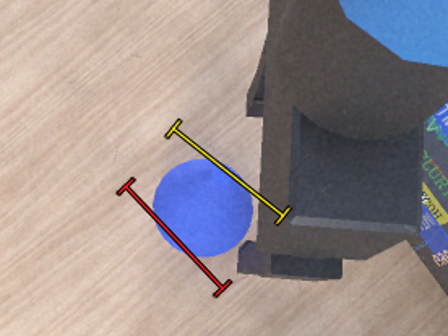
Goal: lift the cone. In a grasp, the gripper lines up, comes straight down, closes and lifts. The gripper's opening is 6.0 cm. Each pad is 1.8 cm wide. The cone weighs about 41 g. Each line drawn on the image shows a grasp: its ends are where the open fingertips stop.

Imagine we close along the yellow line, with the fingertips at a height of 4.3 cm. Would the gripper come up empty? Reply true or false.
false
